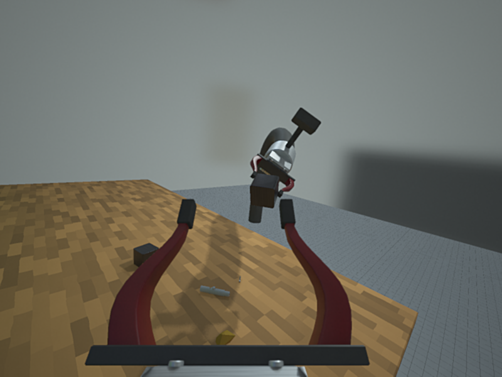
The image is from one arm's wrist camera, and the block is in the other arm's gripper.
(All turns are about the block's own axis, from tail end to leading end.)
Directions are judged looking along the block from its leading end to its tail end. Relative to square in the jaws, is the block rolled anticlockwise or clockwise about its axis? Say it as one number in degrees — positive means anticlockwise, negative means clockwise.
+31
